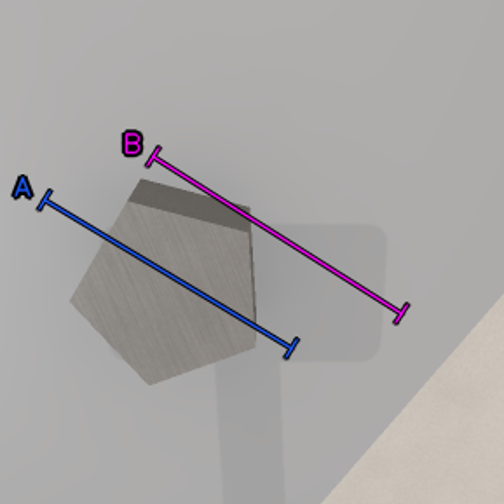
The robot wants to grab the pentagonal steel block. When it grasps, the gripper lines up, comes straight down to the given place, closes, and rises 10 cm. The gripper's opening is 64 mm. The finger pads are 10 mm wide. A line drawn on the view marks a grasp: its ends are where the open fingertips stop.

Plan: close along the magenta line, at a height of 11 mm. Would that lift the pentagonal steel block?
No
